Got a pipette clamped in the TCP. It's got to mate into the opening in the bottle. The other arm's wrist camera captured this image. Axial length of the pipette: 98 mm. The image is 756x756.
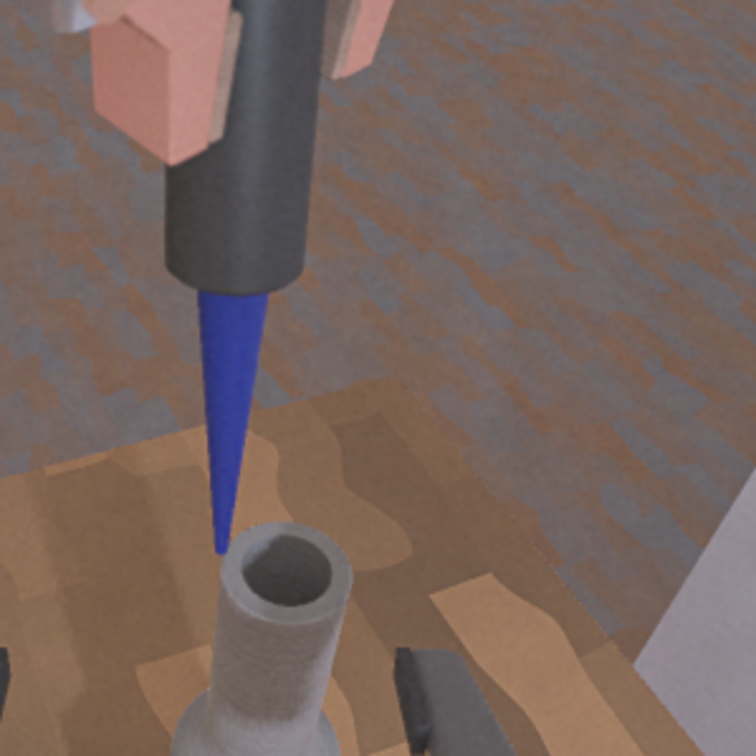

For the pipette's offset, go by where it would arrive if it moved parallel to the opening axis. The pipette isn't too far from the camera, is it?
No, it isn't.

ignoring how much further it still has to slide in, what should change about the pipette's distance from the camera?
make it farther

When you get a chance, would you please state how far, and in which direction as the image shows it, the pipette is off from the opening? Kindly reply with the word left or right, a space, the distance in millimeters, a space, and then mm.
left 10.8 mm

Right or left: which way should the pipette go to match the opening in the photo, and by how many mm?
Right, 10.8 mm

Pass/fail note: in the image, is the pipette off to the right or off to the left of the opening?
Off to the left

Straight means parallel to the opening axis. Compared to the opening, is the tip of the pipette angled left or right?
Right.

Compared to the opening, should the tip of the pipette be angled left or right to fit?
Left.

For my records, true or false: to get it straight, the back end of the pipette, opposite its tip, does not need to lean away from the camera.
True
